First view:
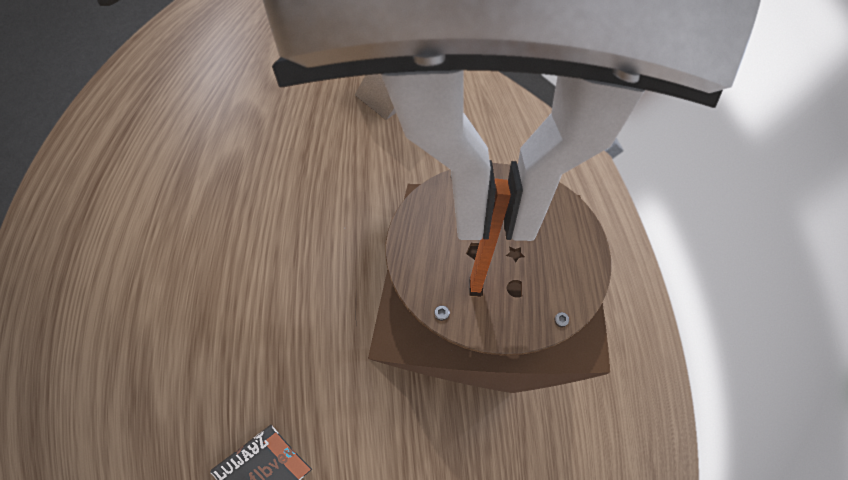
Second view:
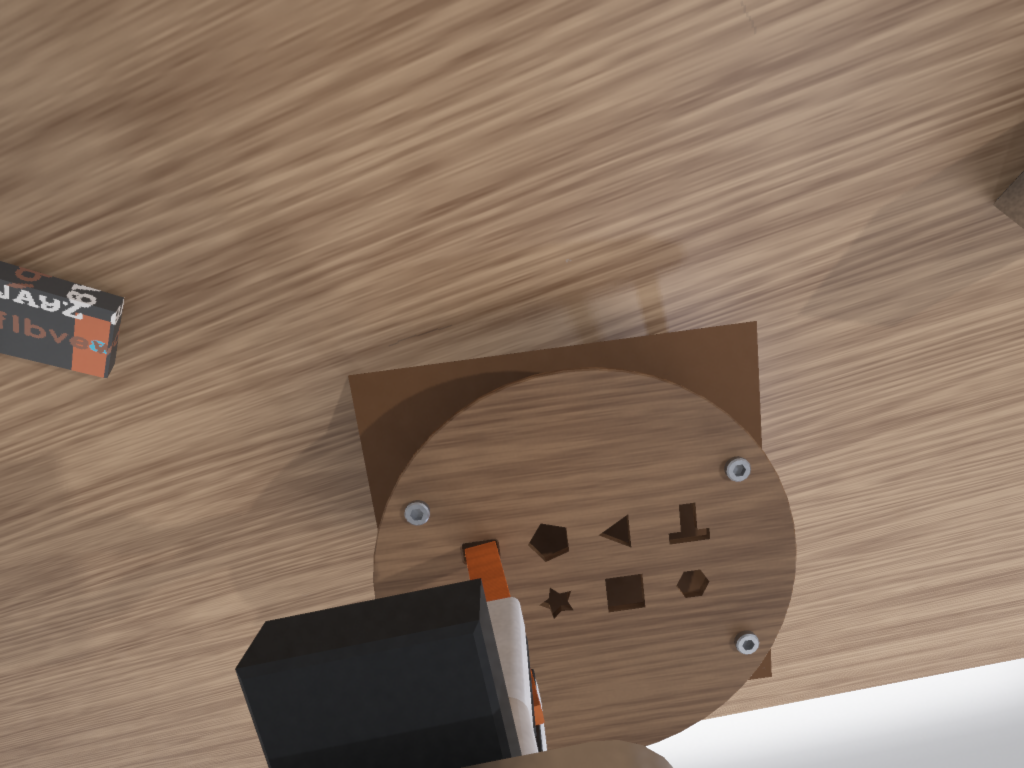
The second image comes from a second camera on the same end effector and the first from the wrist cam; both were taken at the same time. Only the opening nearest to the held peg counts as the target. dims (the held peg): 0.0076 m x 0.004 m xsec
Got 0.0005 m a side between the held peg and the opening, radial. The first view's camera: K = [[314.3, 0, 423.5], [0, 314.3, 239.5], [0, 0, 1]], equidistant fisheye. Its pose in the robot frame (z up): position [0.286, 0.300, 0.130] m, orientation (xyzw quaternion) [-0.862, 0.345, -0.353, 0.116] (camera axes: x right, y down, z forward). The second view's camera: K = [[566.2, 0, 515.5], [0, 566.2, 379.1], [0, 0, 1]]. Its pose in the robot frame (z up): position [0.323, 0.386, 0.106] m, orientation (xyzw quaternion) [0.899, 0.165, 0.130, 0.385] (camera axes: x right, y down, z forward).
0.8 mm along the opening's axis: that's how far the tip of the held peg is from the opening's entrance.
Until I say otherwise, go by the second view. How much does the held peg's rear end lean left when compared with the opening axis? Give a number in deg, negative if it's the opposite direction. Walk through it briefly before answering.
Tip at [481, 552]
10 mm back along its center line: [487, 577]
If it were straight, that would be at [480, 574]
The difference has a component of 6.8 px right
At about 4.47 px/mm, that's 6.8 / 4.47 = 1.5 mm
Its rear end leans asin(1.5 / 10) = 9° that way, so its tip points left
Answer: -9
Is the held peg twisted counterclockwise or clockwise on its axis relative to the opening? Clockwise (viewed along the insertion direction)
Counterclockwise
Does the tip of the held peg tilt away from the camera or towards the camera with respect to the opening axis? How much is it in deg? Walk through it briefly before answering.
Tip at [481, 552]
10 mm back along its center line: [487, 577]
If it were straight, that would be at [480, 574]
The difference has a component of 3.1 px away from the camera
At about 4.08 px/mm, that's 3.1 / 4.08 = 0.8 mm
Its rear end leans asin(0.8 / 10) = 5° that way, so its tip points towards the camera
Answer: Towards, 5°
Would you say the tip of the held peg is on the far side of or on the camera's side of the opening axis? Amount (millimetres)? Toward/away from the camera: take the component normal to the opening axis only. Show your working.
The second view: tip at [481, 552], opening at [480, 551]
The first view: tip at [475, 284], opening at [476, 286]
Let g be the gap along the axis, d the offset away from the second view's camera, and s the offset to the right in the second view
s ≈ 0.3 mm
In the second view it looks 0.1 mm out along the axis: 0.47 g + 0.88 d = 0.1
In the first view it looks -0.3 mm across the axis (right is positive): 1.0 d + 0.1 s = -0.3
Solving: g = 0.8 mm, d = -0.3 mm
Answer: Camera's side, 0.3 mm
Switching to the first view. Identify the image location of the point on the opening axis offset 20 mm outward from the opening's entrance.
[480, 258]
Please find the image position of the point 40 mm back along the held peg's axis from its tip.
[497, 207]
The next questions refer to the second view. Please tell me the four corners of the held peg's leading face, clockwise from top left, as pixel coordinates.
[464, 549], [495, 540], [498, 554], [467, 563]
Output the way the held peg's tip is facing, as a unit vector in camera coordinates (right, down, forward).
[-0.19, -0.28, 0.94]
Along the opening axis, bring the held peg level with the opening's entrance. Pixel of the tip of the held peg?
[481, 550]
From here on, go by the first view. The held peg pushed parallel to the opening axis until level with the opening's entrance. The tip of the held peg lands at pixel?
[475, 285]
